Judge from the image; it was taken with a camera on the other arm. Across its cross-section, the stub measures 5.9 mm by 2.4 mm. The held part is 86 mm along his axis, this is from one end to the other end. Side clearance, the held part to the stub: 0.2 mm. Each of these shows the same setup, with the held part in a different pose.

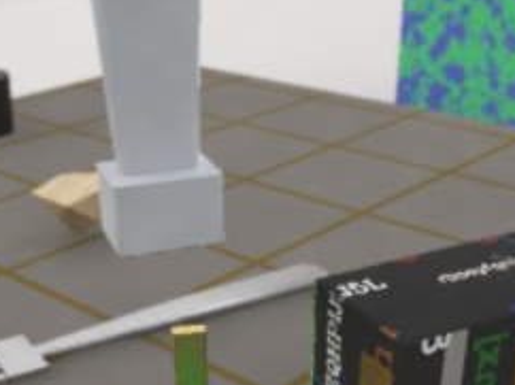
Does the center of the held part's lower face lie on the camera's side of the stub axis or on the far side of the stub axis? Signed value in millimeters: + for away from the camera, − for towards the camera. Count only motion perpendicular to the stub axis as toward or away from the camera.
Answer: -1
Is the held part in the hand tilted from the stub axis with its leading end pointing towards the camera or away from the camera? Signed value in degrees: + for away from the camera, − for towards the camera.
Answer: -1.7
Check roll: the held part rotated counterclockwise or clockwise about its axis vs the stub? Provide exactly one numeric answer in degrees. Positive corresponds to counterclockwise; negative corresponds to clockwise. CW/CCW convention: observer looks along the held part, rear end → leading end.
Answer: 9.6
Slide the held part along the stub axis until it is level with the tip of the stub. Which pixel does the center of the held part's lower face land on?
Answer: (169, 333)
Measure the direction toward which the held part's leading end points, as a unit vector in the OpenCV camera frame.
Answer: [0.03, 0.85, 0.52]

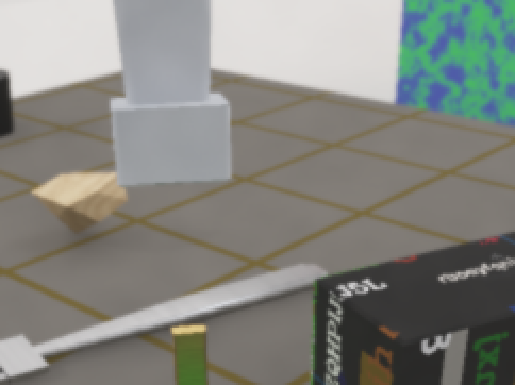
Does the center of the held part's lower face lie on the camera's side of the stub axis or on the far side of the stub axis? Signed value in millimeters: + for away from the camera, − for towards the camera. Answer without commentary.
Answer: -1
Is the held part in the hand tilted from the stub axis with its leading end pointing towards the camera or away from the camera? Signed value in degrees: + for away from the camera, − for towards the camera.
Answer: -7.4
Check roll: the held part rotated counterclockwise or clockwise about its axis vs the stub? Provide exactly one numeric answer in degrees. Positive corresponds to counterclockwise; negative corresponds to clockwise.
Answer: -1.5
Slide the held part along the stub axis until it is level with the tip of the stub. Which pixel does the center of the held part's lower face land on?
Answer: (181, 332)
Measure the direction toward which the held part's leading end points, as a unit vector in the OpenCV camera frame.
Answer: [0.03, 0.90, 0.43]

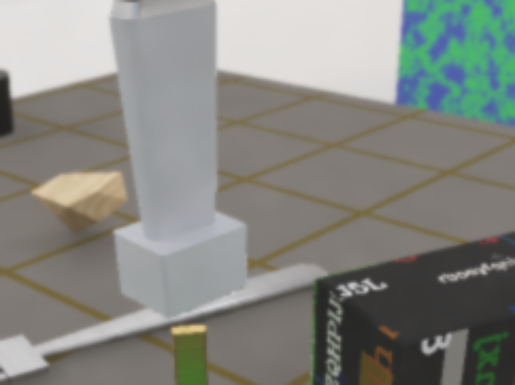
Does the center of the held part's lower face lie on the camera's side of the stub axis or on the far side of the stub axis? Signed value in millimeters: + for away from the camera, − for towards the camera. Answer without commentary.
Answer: -1
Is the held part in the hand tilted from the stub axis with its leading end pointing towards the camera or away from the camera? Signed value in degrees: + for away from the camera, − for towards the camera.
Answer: 0.8
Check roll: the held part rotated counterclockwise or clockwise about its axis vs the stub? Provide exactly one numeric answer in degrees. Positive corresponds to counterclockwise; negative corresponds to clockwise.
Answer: 31.9
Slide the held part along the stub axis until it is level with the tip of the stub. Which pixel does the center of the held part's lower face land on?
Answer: (186, 332)
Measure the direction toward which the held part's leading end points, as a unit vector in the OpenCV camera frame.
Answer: [0.04, 0.83, 0.56]

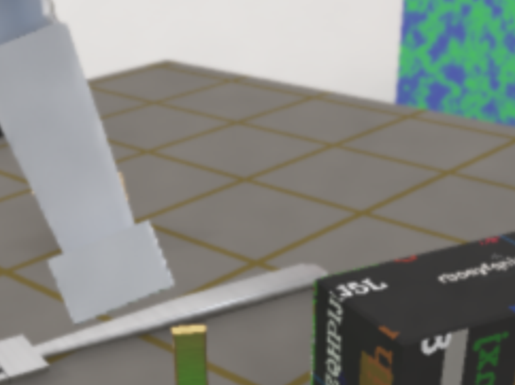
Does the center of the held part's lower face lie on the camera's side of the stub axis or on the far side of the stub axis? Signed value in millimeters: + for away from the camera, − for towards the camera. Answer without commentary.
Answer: -3
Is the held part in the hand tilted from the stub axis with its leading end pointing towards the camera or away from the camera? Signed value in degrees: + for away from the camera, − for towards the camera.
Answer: -24.3
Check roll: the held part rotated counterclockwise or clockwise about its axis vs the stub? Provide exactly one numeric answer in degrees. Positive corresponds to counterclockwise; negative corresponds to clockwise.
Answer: -0.3
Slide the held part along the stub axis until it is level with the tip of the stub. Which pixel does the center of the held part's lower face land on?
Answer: (130, 341)
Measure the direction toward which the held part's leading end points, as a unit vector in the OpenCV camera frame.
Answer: [0.37, 0.91, 0.17]

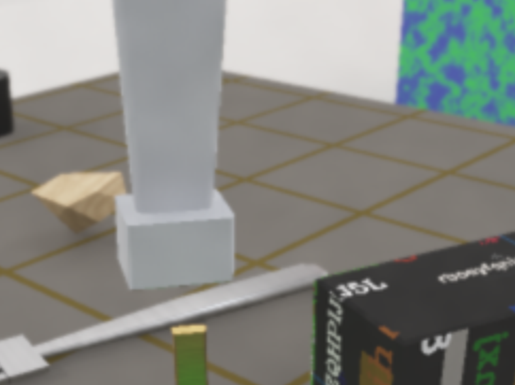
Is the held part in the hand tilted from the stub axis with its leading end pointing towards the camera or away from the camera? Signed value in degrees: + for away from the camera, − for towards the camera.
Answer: -0.2
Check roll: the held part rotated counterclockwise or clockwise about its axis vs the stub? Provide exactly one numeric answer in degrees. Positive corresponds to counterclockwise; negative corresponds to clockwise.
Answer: 5.6
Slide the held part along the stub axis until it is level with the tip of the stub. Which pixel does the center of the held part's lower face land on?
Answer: (178, 329)
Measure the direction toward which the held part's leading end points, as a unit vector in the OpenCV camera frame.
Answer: [-0.01, 0.84, 0.54]

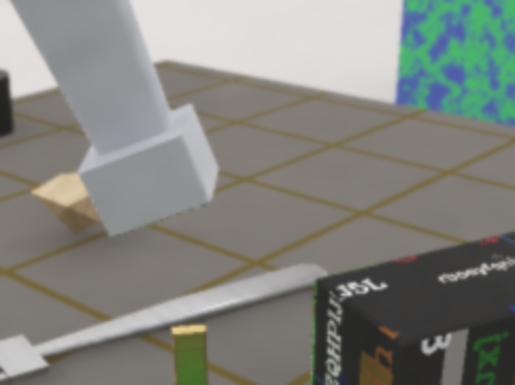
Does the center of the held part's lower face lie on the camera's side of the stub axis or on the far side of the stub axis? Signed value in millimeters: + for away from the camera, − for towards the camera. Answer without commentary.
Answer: -3
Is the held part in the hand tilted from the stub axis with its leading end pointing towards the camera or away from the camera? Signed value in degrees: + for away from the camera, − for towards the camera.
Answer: 0.6
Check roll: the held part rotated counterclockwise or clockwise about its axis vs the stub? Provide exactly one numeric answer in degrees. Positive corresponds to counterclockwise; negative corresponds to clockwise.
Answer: -13.5
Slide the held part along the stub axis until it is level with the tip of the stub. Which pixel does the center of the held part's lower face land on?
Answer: (174, 337)
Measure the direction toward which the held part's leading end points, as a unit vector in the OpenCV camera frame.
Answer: [0.37, 0.76, 0.53]

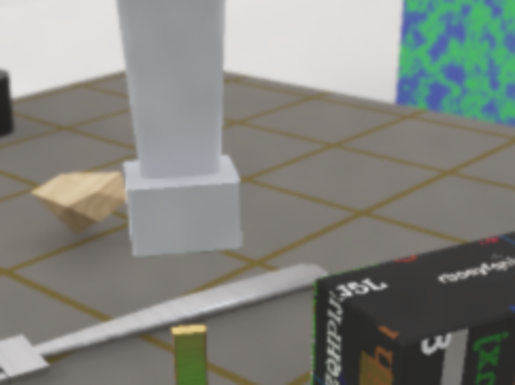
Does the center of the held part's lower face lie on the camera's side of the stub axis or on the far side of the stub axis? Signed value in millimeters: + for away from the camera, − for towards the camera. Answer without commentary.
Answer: 0
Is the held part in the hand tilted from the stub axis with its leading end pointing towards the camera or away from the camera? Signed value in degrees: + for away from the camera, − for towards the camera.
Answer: 0.0
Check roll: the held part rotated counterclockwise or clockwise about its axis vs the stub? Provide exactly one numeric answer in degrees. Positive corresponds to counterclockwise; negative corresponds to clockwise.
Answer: 0.0
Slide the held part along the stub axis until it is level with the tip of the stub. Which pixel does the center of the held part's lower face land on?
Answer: (188, 329)
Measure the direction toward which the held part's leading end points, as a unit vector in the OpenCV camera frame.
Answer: [0.03, 0.84, 0.55]

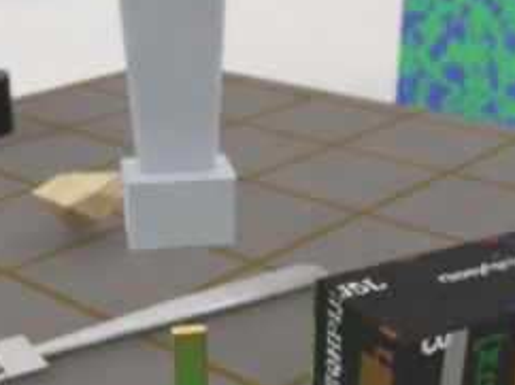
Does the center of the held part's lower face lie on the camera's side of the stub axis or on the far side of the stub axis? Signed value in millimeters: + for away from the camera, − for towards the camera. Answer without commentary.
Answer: 3
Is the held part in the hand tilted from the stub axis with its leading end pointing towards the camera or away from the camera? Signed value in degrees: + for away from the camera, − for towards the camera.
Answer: -1.6
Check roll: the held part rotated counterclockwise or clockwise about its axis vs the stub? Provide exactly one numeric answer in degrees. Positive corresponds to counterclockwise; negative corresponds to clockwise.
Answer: 0.2
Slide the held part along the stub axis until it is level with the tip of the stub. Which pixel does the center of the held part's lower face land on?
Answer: (184, 322)
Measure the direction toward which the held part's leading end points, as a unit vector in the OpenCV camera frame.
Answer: [0.00, 0.85, 0.52]
